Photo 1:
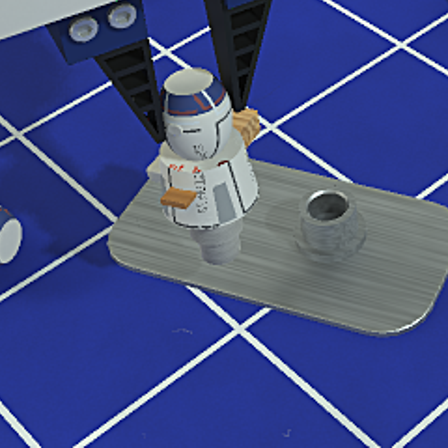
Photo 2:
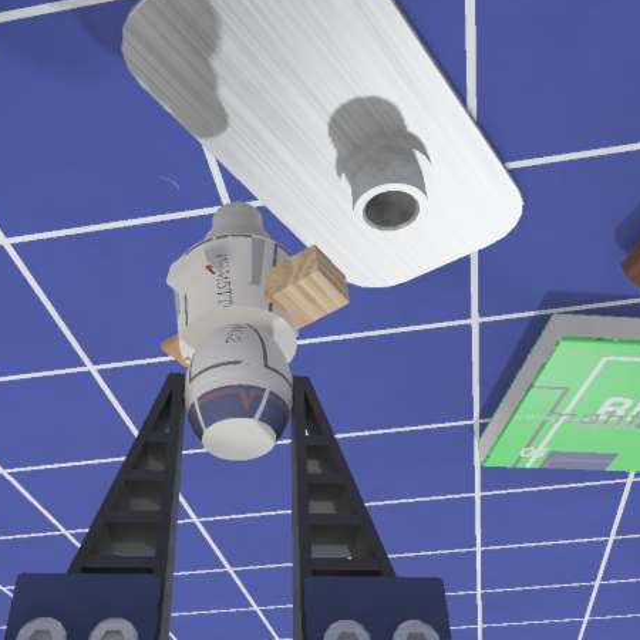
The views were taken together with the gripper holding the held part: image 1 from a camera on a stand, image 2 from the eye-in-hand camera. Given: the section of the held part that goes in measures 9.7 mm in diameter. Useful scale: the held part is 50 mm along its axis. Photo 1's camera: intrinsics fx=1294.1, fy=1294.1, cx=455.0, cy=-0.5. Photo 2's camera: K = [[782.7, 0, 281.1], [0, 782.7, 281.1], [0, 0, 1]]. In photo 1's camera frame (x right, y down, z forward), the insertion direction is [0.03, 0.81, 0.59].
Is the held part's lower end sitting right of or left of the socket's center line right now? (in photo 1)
left
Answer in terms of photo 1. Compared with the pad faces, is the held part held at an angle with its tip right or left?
left
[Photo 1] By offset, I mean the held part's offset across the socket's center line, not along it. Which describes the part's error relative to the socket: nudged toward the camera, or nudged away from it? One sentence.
It's nudged toward the camera.
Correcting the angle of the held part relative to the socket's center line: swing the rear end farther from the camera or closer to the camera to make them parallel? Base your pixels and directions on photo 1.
closer
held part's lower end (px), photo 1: (221, 252)
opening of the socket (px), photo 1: (327, 205)
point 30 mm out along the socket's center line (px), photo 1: (316, 116)
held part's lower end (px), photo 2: (237, 220)
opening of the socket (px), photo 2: (391, 211)
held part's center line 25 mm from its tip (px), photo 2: (238, 314)
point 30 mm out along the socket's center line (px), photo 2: (408, 335)
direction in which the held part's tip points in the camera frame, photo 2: [-0.04, -0.70, 0.71]
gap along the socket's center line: 2 mm
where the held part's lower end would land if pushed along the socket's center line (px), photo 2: (237, 213)
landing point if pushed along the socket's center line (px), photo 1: (222, 257)
